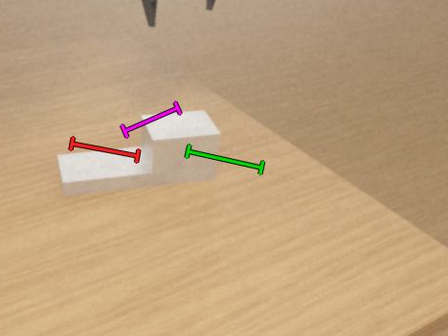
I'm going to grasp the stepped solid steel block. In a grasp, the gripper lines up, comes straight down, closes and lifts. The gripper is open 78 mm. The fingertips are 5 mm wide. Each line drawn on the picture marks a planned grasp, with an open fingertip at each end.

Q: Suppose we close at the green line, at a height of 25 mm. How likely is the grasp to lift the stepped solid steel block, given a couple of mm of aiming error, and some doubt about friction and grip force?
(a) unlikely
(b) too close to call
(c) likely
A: a
